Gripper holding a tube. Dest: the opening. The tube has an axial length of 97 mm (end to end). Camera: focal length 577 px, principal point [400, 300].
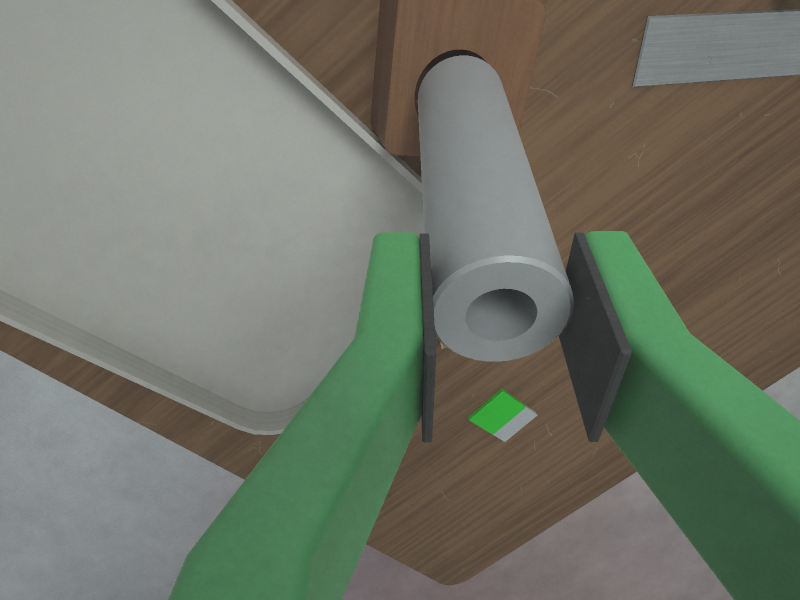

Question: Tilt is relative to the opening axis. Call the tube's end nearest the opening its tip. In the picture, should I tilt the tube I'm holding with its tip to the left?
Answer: Yes

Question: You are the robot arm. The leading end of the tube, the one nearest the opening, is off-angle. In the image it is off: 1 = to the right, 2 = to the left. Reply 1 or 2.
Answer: 1

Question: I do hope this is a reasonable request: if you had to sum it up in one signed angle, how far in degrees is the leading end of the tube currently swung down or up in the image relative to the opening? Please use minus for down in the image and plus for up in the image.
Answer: +7.0°

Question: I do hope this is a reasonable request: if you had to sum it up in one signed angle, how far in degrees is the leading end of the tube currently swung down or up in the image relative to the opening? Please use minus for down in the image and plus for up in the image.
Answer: +7.0°
